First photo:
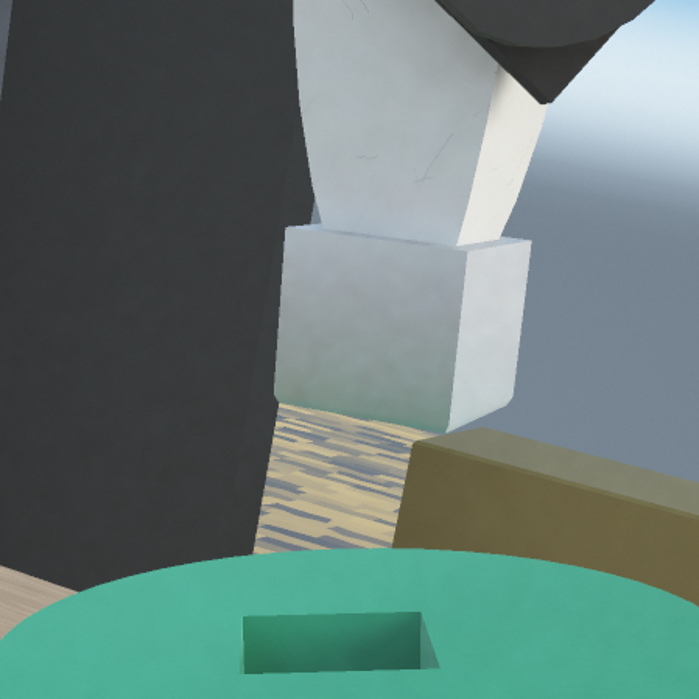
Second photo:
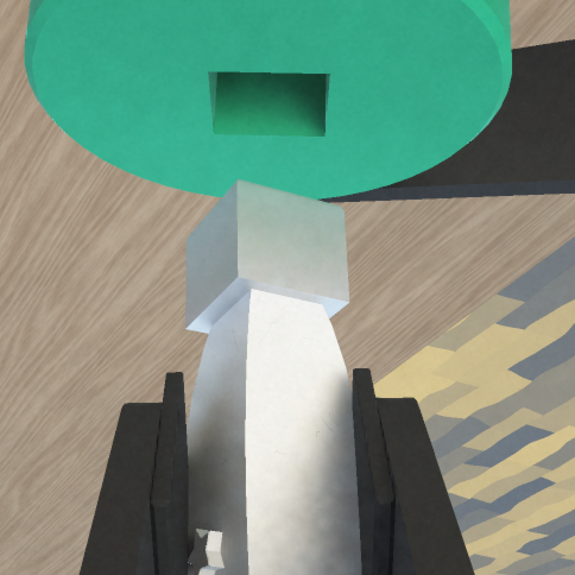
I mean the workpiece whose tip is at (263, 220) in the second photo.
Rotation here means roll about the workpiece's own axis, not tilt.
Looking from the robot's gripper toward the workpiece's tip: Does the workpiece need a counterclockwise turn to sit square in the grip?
Yes
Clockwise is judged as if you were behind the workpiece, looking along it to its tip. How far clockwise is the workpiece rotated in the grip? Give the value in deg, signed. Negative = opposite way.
28
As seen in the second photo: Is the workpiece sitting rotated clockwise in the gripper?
Yes
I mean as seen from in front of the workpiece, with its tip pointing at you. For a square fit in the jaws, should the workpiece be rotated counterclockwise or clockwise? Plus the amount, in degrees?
Clockwise, 28°
